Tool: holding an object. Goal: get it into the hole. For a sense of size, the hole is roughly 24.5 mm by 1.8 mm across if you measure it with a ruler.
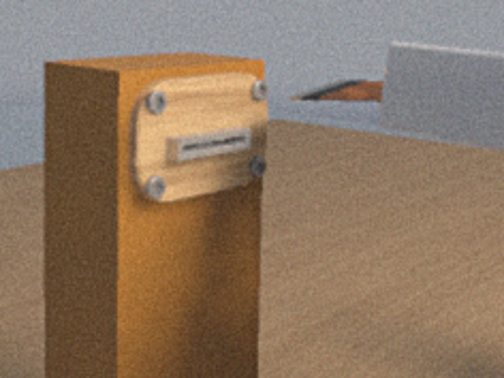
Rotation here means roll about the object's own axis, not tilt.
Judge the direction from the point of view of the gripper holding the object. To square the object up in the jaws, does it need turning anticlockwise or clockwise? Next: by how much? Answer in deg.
clockwise, 16°
